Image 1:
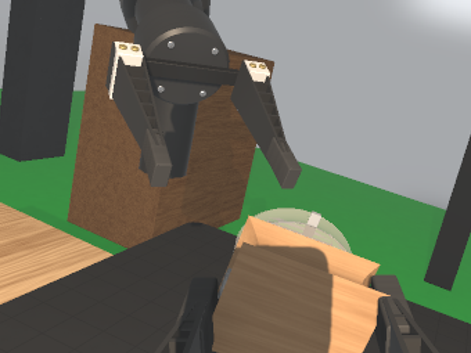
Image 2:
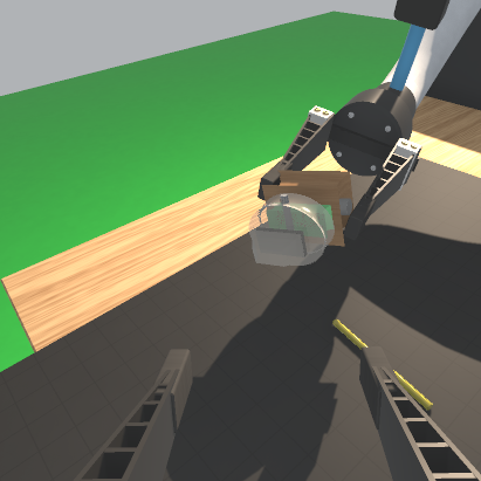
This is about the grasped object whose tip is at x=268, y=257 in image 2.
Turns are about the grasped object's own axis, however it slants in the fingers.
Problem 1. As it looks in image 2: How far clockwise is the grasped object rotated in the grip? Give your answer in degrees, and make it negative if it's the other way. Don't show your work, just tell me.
-23

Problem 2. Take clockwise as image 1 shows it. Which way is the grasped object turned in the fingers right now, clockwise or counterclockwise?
clockwise

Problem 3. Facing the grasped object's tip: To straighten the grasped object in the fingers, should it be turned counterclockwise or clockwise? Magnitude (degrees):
23 degrees clockwise
